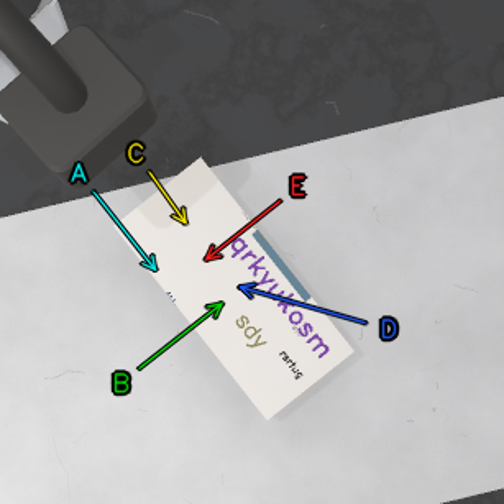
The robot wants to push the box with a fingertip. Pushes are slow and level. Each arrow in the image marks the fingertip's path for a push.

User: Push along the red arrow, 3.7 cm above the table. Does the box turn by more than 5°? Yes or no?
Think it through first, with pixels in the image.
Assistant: The push goes from [280, 200] to [206, 259].
In the image, it goes mostly left.
The center of mass is at [235, 292].
The push's line passes above the center of mass.
Pushing left, above the center of mass, turns it counterclockwise.
Answer: Yes
